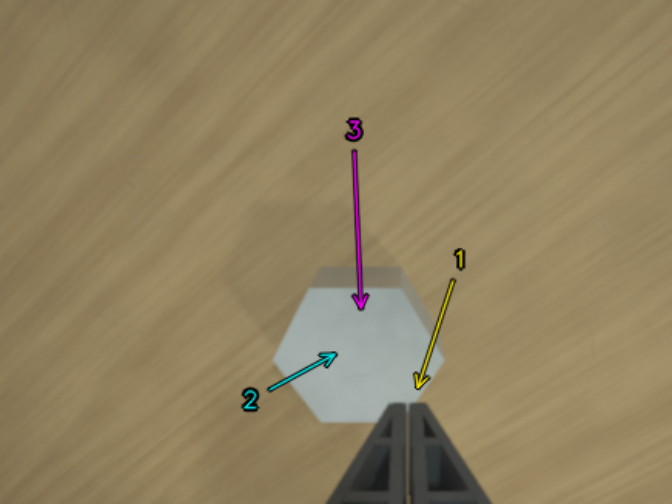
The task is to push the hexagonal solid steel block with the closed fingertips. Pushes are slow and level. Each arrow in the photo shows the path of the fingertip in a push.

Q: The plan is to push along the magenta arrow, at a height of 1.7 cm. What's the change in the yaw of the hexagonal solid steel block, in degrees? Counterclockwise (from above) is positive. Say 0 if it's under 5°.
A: 0
